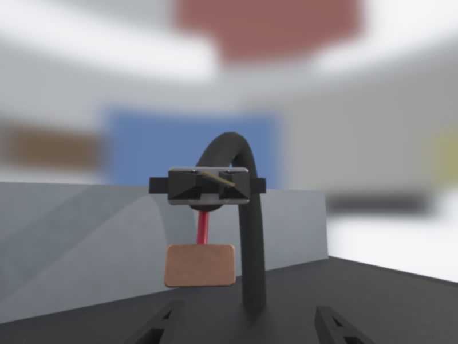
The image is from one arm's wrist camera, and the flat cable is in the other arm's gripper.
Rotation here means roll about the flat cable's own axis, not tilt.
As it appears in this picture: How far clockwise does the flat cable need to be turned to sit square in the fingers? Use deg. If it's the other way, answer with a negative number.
-23
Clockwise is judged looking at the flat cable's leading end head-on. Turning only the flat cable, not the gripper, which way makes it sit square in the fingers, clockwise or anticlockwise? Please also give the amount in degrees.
Anticlockwise, 23°
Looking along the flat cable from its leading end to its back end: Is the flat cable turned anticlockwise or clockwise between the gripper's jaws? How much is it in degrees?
Clockwise, 23°
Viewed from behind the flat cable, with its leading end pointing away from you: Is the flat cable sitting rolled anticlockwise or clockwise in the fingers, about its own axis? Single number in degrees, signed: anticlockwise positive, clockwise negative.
23
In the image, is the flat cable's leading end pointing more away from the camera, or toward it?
Toward
